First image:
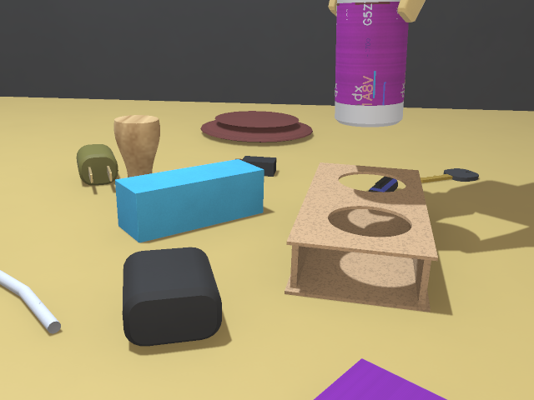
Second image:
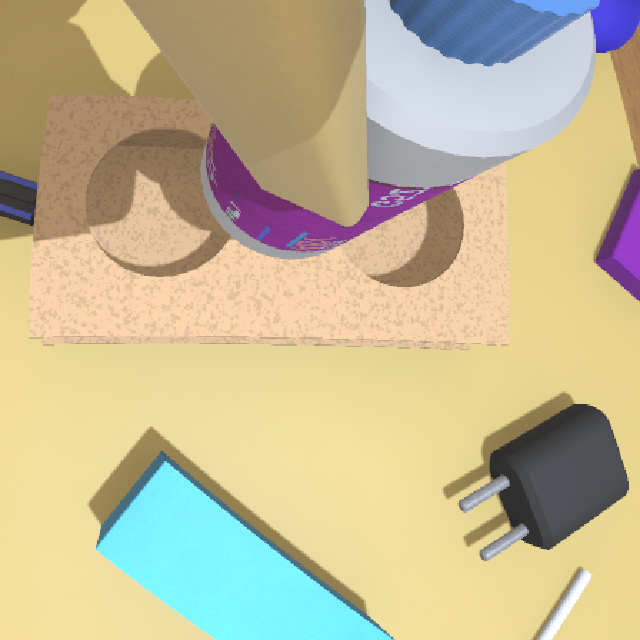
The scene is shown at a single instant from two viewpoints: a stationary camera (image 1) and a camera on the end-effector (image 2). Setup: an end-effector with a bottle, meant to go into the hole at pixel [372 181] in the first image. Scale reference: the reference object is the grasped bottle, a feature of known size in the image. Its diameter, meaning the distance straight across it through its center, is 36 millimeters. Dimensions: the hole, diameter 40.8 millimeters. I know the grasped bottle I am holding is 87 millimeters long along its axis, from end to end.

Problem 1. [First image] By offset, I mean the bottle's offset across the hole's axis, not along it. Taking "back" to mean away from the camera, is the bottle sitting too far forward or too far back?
too far forward
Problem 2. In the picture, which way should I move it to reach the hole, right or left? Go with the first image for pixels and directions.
right
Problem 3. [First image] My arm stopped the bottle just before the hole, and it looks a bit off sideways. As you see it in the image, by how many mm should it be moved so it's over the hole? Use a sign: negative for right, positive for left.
-5.4 mm
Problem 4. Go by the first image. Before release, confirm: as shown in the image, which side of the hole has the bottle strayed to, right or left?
Left
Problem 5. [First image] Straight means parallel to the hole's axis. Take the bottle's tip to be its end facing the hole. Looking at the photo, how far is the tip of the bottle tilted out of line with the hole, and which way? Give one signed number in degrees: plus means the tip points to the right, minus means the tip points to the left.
3°
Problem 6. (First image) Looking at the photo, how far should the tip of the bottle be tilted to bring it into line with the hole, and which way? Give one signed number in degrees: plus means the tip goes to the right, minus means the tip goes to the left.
-3°
